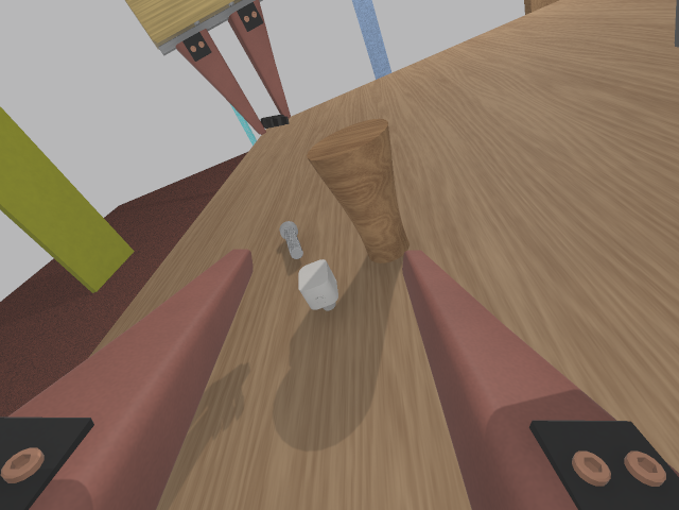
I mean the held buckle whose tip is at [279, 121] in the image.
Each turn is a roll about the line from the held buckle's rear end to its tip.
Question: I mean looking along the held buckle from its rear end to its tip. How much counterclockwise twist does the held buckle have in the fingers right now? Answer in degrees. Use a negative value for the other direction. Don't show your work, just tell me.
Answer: 19

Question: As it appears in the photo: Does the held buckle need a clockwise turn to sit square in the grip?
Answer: no

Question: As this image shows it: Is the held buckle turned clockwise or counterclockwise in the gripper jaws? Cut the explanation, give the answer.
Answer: clockwise

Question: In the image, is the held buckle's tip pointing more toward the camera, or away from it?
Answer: toward

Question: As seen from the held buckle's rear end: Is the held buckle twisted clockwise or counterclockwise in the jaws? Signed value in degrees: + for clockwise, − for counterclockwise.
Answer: -19
